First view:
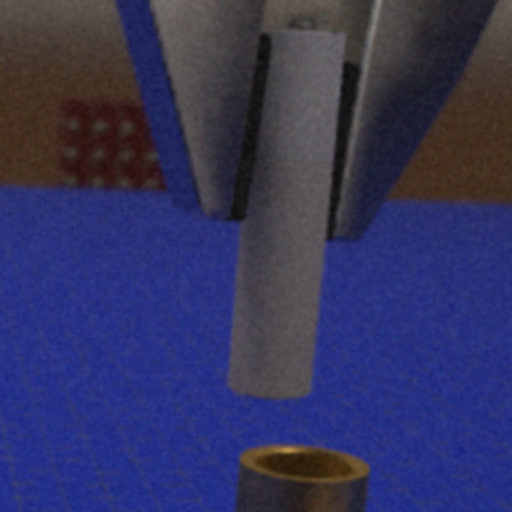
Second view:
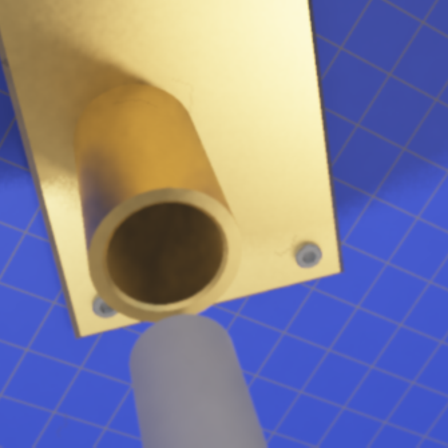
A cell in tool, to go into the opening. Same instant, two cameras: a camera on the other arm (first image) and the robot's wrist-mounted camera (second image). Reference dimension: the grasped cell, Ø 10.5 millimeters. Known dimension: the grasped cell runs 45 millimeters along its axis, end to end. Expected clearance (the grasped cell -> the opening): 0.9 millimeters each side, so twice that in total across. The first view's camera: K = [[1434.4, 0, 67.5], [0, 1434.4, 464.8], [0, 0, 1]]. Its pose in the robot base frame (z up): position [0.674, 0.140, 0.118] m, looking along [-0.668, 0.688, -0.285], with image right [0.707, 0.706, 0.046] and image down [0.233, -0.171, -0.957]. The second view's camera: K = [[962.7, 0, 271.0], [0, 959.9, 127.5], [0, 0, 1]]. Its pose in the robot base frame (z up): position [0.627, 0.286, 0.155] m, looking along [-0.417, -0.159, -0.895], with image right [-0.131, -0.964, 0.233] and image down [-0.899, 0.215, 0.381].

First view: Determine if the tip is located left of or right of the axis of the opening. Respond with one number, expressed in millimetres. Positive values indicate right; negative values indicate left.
-5.3
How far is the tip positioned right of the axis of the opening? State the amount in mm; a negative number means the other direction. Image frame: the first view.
-5.3
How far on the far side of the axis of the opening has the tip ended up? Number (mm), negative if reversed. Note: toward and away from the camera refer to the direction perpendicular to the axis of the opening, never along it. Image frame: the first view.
4.7
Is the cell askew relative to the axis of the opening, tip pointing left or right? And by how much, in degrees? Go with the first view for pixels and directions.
0.0°
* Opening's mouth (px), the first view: (304, 462)
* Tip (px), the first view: (268, 390)
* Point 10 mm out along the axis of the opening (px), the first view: (311, 384)
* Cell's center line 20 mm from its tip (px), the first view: (282, 232)
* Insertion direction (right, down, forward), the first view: [-0.05, 0.96, 0.29]
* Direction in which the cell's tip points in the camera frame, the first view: [-0.05, 0.96, 0.29]
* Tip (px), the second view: (181, 356)
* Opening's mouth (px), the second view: (166, 257)
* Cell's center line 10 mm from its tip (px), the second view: (197, 421)
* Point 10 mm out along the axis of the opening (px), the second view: (180, 309)
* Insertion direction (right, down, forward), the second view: [-0.23, -0.38, 0.89]
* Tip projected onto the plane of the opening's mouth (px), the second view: (170, 313)
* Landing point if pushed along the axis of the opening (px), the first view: (263, 449)
